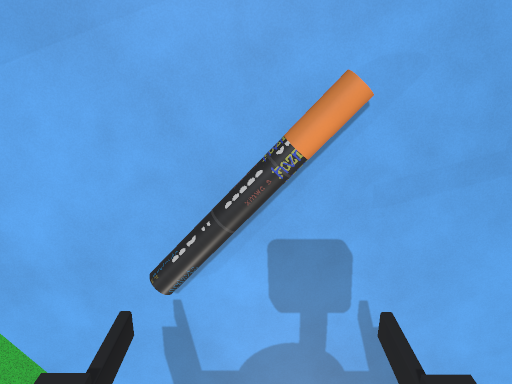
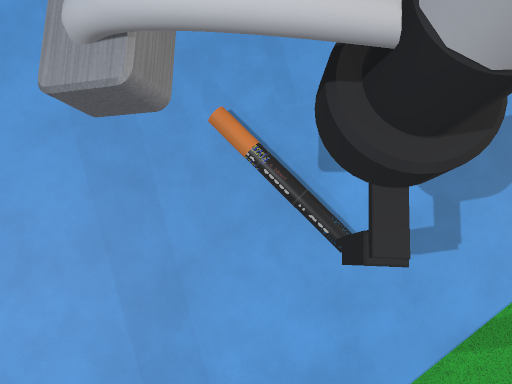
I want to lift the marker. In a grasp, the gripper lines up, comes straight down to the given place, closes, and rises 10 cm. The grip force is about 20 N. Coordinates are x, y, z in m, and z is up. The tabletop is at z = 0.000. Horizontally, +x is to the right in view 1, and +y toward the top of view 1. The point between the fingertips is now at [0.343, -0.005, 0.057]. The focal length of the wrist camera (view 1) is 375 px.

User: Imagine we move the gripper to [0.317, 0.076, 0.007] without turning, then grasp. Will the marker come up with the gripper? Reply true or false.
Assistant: false

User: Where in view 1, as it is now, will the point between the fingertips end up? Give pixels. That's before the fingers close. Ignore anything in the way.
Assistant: [197, 102]
